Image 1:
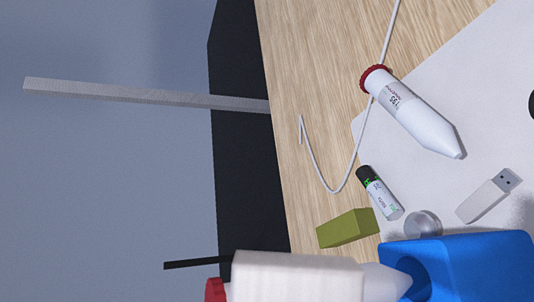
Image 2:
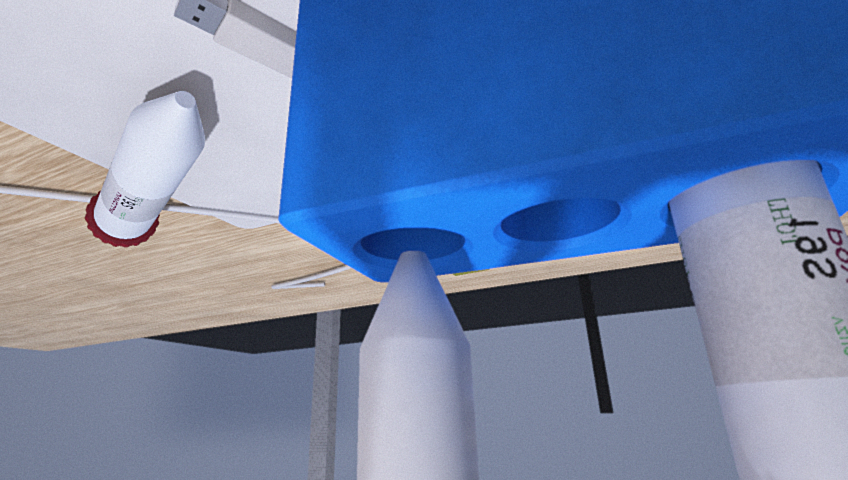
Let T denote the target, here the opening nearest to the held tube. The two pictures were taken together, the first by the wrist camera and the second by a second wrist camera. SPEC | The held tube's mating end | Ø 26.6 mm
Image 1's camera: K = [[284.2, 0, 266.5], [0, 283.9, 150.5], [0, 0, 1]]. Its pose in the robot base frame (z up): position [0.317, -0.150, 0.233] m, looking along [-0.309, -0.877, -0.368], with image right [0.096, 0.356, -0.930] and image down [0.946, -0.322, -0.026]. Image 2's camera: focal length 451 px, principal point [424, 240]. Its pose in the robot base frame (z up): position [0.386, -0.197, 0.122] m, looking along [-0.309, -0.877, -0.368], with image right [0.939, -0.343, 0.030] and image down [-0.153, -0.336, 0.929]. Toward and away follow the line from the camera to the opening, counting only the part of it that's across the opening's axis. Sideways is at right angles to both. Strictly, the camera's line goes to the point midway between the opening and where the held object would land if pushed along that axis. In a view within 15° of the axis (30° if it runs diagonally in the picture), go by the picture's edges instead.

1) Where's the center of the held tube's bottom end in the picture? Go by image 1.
[408, 279]
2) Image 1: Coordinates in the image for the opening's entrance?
[409, 279]
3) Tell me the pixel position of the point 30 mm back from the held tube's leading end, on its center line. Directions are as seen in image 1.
[370, 286]
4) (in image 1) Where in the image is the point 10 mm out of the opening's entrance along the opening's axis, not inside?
[397, 281]
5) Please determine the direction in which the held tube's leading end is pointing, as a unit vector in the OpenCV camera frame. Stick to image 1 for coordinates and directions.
[0.93, 0.03, 0.36]
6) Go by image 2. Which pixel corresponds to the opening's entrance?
[413, 250]
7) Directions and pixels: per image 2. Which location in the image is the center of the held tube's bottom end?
[413, 255]
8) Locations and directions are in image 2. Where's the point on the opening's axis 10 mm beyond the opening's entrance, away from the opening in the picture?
[414, 287]
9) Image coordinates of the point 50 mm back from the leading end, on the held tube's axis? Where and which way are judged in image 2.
[417, 468]
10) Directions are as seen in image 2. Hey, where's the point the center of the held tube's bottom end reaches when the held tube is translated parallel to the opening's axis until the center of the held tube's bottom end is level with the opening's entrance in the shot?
[413, 250]
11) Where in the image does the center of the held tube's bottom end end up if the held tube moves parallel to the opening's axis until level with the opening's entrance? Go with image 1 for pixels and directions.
[409, 279]
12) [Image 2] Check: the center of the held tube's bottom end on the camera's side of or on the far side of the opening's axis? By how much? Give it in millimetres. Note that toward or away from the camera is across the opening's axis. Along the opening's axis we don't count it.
0 mm
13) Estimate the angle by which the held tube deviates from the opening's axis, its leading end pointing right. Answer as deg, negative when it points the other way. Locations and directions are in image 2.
0
